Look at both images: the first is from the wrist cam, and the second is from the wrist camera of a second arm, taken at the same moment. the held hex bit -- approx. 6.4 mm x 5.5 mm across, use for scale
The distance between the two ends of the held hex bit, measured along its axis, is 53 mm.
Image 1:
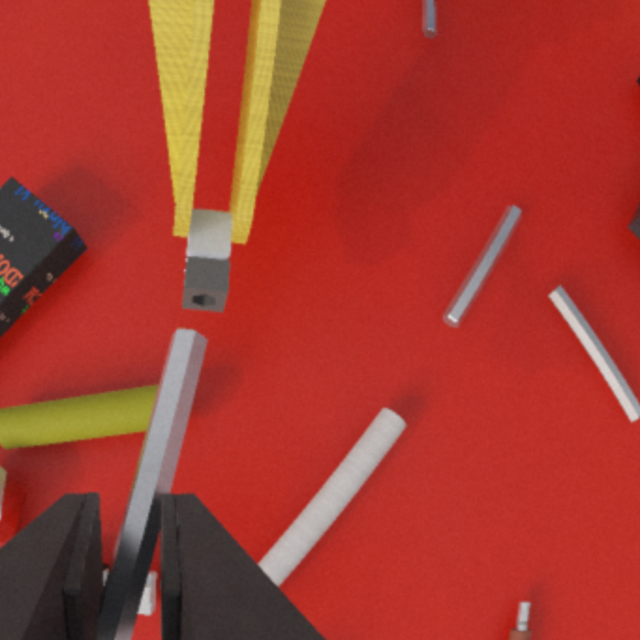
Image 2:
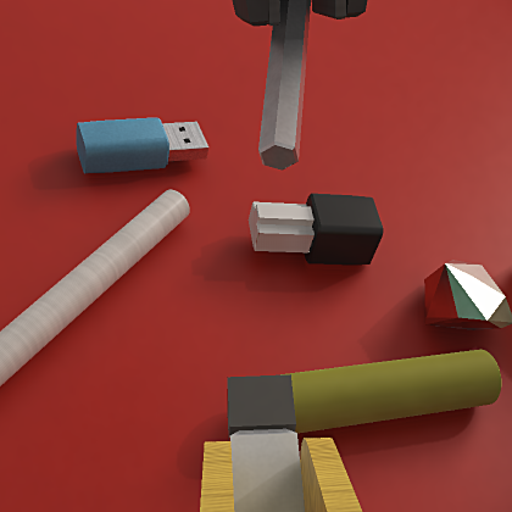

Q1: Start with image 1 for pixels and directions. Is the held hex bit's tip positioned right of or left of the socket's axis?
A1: left
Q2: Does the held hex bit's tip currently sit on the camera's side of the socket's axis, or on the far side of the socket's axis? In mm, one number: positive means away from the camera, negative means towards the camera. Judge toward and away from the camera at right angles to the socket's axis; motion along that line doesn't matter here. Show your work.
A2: Image 1: leading end at (190, 335), socket at (204, 300)
Image 2: leading end at (278, 157), socket at (258, 392)
Let g be the gap along the axis, d the offset away from image 1's camera, and s the offset to the right in image 1
s ≈ -2.2 mm
In image 1 it looks 6.2 mm out along the axis: 0.89 g + 0.45 d = 6.2
In image 2 it looks 34.4 mm out along the axis: 0.89 g - 0.46 d + 0.05 s = 34.4
Solving: g = 22.7 mm, d = -31.1 mm
Answer: -31.1
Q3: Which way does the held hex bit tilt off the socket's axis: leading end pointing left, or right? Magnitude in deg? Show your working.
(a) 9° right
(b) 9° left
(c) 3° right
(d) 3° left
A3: Leading end at (190, 335)
50 mm back along its center line: (112, 629)
If it were straight, that would be at (161, 637)
The difference has a component of 49.0 px left
At about 6.55 px/mm, that's 49.0 / 6.55 = 7.5 mm
Its tail end leans asin(7.5 / 50) = 9° that way, so its leading end points right
Answer: a
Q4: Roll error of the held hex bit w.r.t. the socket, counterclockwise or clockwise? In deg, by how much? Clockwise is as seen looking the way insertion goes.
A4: clockwise, 14°
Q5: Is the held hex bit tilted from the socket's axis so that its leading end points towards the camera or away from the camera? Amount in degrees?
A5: away, 2°
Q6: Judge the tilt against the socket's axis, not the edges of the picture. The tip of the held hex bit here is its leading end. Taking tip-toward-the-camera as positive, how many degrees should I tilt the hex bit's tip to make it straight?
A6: 2 degrees
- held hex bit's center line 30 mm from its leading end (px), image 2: (290, 26)
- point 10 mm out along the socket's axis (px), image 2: (254, 340)
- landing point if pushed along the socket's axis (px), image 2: (292, 281)
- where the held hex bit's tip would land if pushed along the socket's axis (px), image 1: (199, 225)
